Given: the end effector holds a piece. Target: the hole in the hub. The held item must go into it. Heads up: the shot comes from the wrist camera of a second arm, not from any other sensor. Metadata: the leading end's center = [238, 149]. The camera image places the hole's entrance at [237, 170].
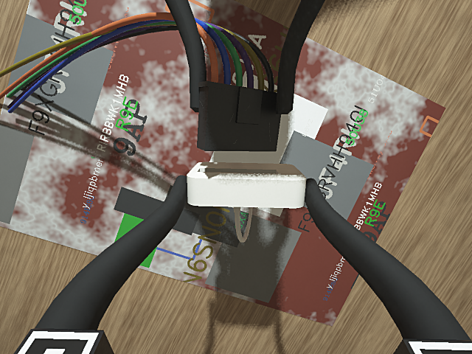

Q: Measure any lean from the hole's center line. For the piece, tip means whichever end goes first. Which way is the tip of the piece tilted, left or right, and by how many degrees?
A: Left, 4 degrees
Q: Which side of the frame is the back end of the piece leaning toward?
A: Right
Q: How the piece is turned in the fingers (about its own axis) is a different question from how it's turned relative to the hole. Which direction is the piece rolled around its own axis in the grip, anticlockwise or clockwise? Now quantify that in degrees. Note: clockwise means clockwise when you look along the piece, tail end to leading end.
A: anticlockwise, 32 degrees
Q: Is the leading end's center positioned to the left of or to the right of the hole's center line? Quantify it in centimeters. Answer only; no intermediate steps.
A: 0.0 cm
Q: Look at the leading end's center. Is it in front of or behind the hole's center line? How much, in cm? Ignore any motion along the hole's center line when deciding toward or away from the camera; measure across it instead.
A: Can't tell exactly from this view: somewhere between 0.8 cm in front and 0.2 cm behind. A closer look or another angle would help.
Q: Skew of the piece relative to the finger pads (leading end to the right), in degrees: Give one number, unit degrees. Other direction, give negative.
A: -4
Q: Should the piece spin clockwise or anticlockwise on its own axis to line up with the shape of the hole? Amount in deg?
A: clockwise, 32 degrees
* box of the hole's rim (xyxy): [197, 167, 278, 173]
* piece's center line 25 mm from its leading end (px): [244, 94]
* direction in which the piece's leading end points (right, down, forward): [-0.09, 0.97, 0.24]
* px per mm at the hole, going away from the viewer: 0.4
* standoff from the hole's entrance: 1.1 cm
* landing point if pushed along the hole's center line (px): [238, 172]
